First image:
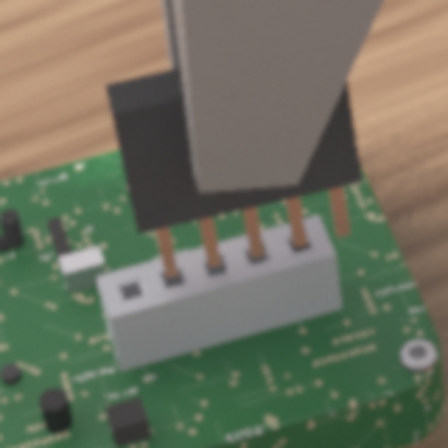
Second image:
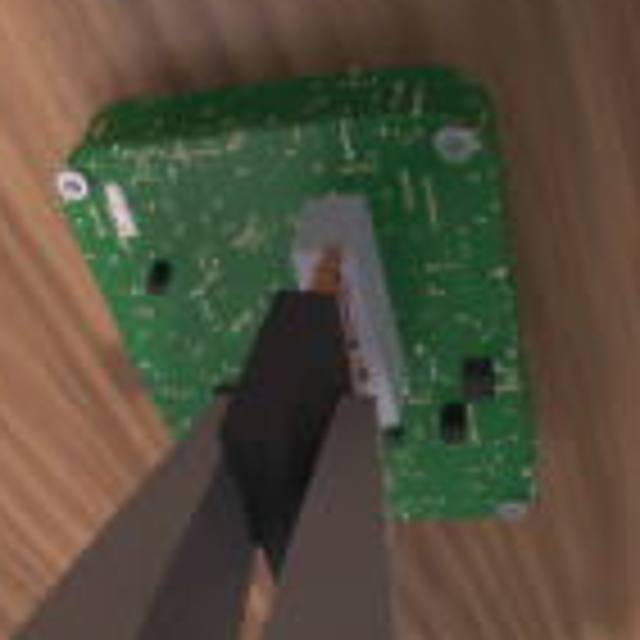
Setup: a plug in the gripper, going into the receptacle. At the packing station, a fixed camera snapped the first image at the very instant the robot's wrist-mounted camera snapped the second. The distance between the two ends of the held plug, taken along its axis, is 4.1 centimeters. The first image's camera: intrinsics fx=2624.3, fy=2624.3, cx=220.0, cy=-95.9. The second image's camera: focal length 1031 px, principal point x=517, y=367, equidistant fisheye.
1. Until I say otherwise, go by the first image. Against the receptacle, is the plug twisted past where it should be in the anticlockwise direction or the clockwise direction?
clockwise
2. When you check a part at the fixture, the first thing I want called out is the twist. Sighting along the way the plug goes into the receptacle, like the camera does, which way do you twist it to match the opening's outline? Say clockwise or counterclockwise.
counterclockwise
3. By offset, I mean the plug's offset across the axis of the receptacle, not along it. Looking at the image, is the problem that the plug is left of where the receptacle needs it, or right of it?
It's right of it.
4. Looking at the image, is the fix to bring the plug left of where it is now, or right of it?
The fix is to bring it left.
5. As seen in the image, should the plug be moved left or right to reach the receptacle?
Left
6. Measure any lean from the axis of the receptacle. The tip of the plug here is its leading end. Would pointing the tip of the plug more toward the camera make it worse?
Yes
